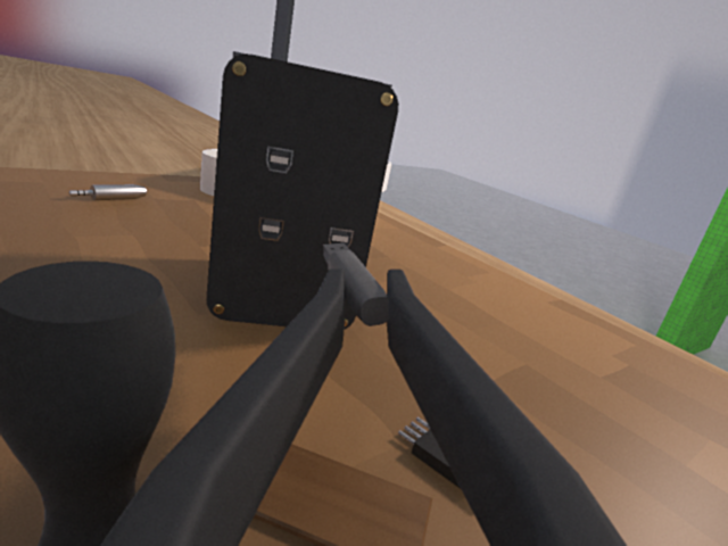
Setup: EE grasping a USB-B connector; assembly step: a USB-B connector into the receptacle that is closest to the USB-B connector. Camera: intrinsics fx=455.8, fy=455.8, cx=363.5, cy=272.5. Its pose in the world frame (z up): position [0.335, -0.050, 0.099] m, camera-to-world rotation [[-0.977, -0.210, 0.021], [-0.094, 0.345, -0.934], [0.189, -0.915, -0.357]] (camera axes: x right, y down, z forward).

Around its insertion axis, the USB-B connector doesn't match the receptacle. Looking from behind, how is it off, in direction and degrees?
Counter-clockwise by 11°
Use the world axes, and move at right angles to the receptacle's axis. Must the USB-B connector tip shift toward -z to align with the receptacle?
No
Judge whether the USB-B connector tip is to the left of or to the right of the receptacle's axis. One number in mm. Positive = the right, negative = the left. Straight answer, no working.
-3.8
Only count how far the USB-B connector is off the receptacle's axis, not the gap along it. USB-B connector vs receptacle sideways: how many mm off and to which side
3.8 mm, left
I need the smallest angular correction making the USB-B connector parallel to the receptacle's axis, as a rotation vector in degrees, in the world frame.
[-2, 0, -9]
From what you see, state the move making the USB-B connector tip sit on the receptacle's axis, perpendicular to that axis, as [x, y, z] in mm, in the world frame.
[-3.3, -0.8, 1.7]
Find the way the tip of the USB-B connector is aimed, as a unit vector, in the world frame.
[0.38, -0.92, -0.04]
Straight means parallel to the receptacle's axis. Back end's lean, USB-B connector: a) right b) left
a
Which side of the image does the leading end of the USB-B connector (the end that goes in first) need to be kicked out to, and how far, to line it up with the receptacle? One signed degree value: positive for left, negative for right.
-10°
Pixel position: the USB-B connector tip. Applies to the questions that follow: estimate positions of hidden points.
[333, 252]
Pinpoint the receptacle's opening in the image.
[340, 239]
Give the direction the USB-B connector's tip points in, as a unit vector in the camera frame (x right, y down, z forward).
[-0.30, -0.37, 0.88]
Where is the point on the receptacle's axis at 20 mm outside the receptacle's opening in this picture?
[344, 256]
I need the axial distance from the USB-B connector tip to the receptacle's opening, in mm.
12.6 mm
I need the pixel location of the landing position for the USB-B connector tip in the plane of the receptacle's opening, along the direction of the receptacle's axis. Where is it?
[331, 242]
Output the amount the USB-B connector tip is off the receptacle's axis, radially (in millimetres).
3.8 mm
